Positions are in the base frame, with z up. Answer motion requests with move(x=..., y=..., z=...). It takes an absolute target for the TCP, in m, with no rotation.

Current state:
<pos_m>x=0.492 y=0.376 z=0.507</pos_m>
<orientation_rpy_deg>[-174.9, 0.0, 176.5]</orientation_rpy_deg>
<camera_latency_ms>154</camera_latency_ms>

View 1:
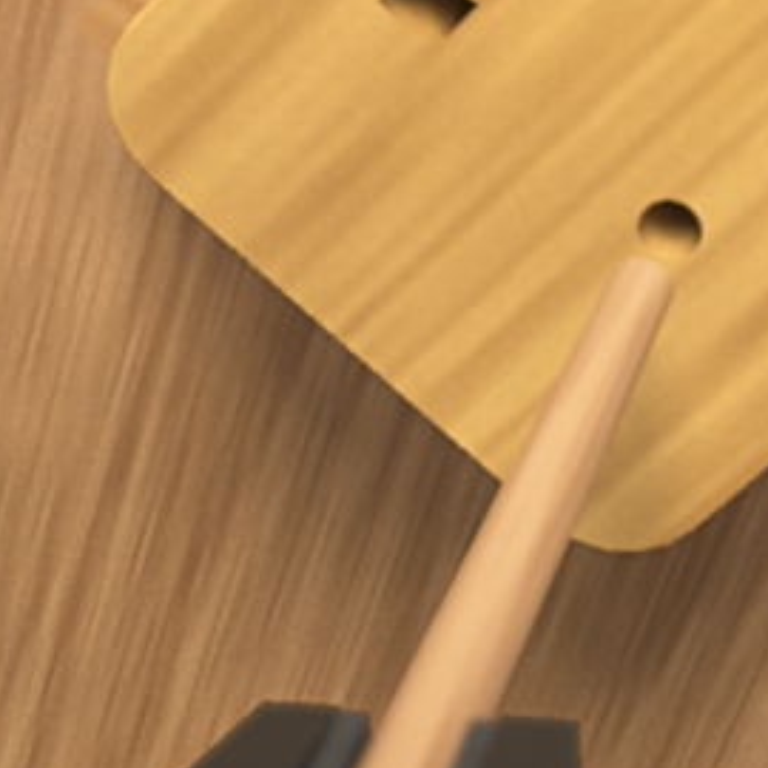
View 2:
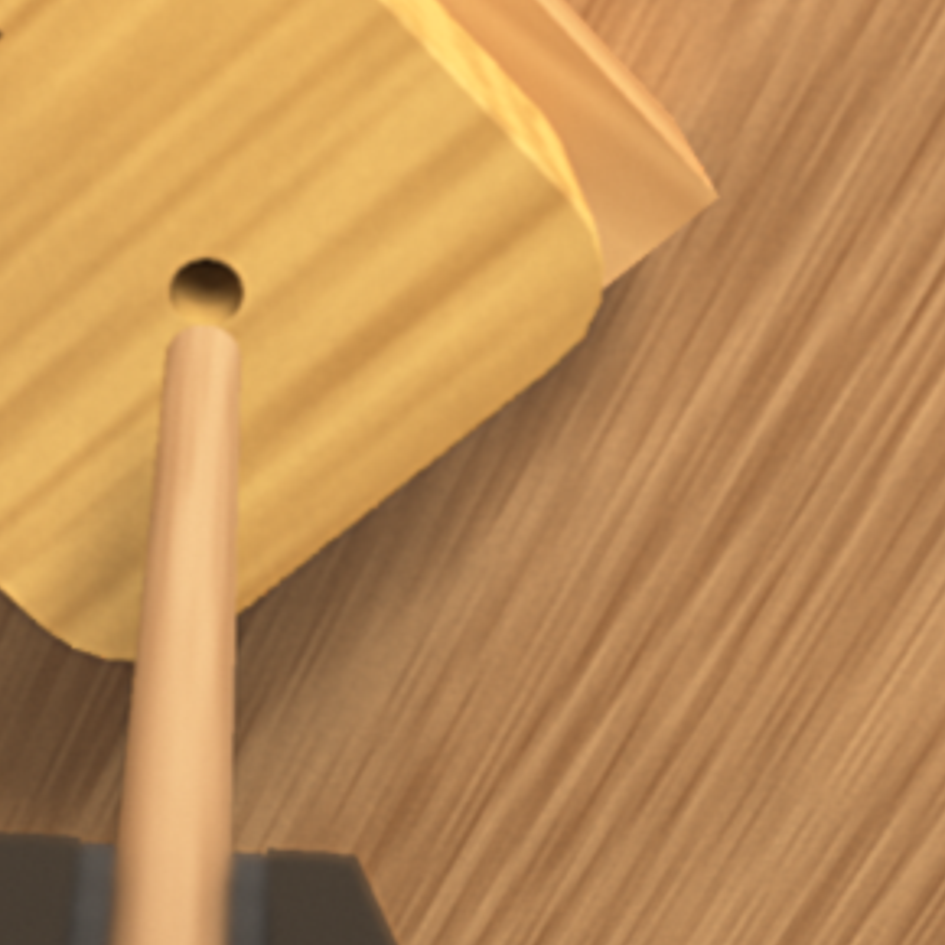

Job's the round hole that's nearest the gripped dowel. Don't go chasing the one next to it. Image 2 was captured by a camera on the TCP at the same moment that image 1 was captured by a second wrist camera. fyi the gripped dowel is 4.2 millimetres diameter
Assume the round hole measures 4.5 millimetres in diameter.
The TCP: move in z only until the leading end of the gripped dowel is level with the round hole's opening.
move(x=0.492, y=0.376, z=0.498)
